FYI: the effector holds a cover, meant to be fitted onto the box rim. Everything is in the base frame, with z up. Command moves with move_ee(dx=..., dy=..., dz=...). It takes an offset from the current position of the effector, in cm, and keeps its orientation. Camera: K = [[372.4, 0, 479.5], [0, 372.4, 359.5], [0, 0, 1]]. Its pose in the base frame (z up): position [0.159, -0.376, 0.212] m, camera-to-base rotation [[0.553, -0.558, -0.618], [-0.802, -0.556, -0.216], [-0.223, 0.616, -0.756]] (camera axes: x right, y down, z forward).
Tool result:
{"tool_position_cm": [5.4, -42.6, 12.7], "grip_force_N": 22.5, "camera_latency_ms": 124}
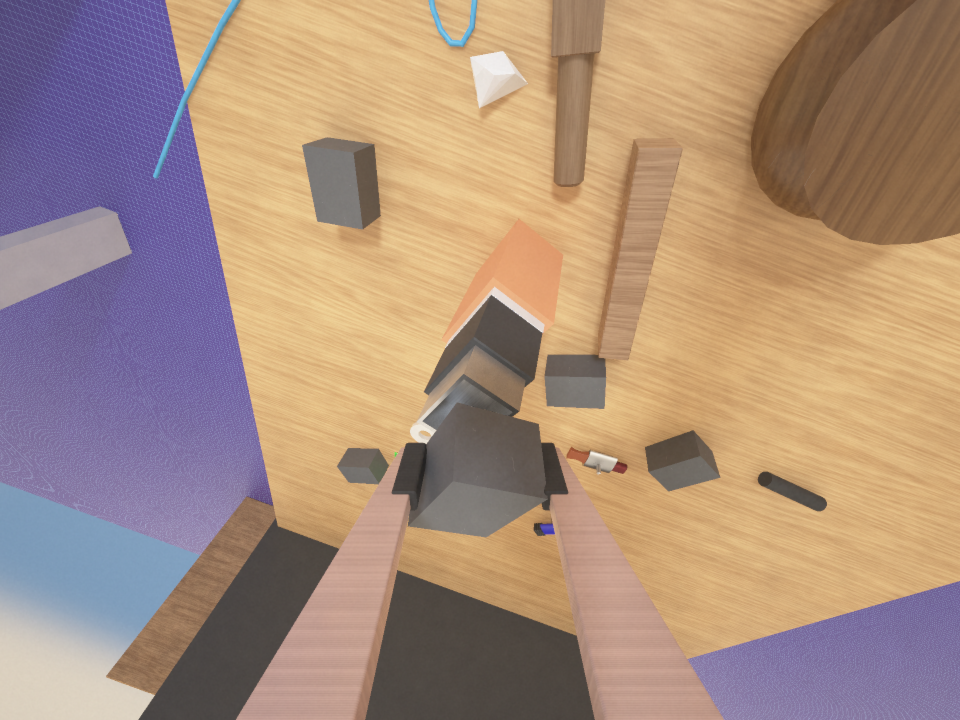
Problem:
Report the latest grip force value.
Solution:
22.5 N
